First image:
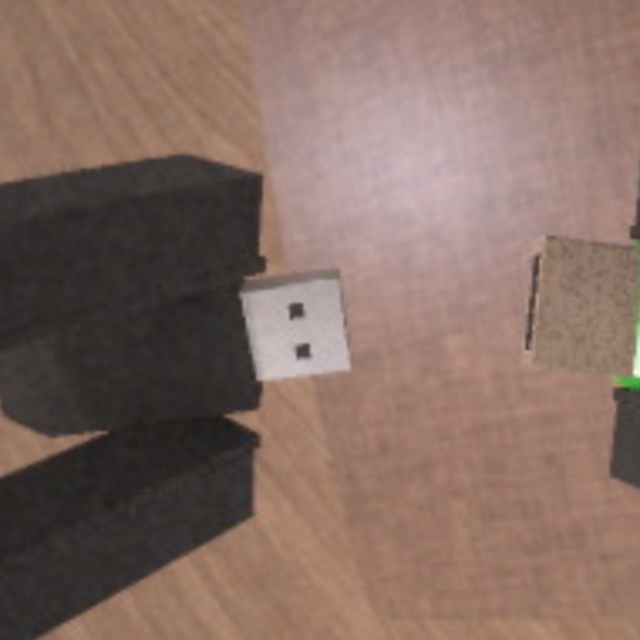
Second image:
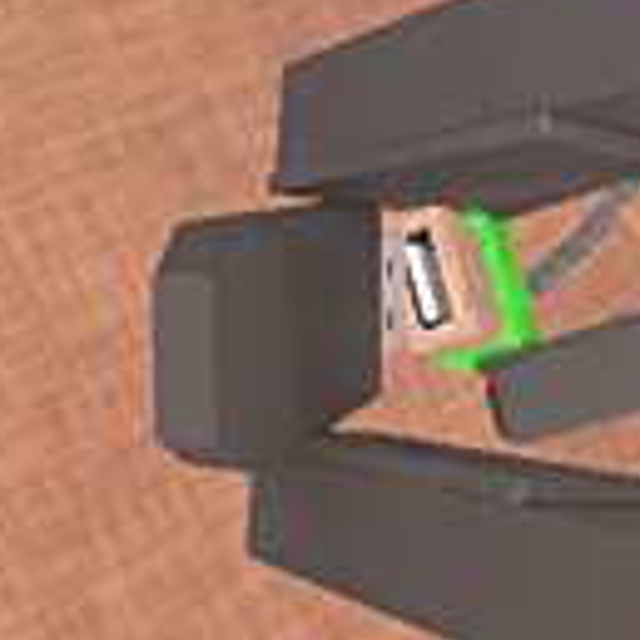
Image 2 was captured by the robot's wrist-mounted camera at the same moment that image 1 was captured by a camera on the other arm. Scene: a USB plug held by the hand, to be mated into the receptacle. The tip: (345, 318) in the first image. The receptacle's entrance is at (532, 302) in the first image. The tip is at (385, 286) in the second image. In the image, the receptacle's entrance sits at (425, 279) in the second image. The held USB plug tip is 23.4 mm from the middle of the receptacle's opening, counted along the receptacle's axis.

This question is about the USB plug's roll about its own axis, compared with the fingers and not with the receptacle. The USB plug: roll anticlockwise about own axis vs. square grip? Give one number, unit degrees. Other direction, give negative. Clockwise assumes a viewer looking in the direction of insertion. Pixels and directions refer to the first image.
0.6
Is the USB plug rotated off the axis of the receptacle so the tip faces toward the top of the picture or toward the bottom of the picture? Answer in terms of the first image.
up
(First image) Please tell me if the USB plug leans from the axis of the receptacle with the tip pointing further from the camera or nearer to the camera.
further
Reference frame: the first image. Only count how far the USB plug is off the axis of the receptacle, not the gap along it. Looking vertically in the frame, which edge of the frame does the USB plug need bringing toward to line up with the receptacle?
The top edge
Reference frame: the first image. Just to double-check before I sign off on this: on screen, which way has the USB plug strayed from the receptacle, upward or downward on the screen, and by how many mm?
Downward, 4.4 mm
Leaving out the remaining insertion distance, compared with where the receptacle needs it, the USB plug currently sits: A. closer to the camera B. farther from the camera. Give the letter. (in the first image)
A
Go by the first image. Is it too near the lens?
Yes
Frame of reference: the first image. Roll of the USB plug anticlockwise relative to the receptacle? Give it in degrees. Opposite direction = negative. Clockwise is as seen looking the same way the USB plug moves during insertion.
-21.8
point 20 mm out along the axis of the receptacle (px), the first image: (377, 285)
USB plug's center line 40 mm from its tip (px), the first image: (41, 361)
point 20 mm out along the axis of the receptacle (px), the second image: (357, 260)
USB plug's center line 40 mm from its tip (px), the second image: (223, 346)
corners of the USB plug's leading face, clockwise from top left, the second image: (364, 228), (406, 229), (405, 344), (364, 342)
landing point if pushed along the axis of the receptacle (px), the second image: (461, 304)
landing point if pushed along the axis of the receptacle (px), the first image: (533, 337)
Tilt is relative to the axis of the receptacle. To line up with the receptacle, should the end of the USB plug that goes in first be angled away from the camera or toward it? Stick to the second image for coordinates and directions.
toward
